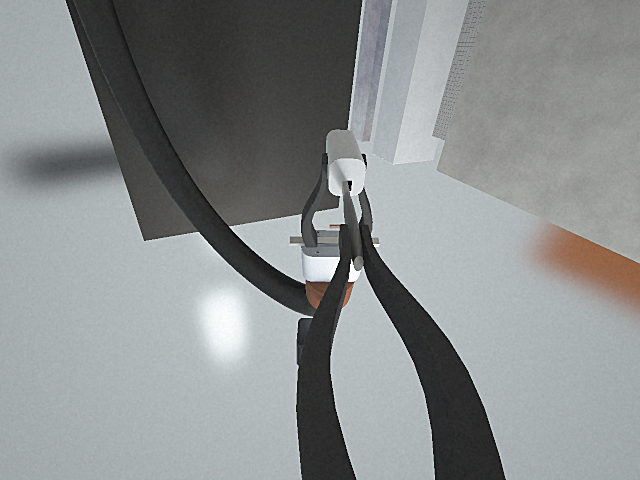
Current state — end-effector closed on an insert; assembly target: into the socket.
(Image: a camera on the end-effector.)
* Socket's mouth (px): [348, 185]
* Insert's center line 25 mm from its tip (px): [348, 204]
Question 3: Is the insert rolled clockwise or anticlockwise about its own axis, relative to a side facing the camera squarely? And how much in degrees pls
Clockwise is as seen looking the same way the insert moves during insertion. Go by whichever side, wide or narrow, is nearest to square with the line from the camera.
11° clockwise
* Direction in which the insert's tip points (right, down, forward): [0.00, -0.59, 0.80]
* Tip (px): [344, 186]
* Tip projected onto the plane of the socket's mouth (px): [344, 186]
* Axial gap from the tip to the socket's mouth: 0.0 cm
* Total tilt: 0°
